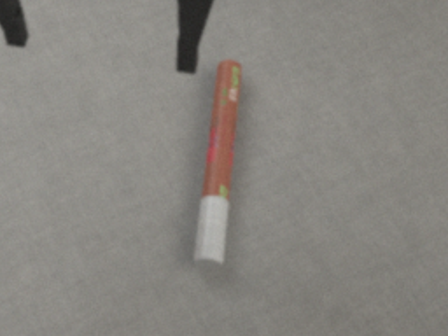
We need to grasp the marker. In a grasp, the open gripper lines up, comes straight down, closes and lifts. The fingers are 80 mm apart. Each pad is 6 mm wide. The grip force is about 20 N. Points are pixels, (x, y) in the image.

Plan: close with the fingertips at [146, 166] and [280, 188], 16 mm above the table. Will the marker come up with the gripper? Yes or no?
No
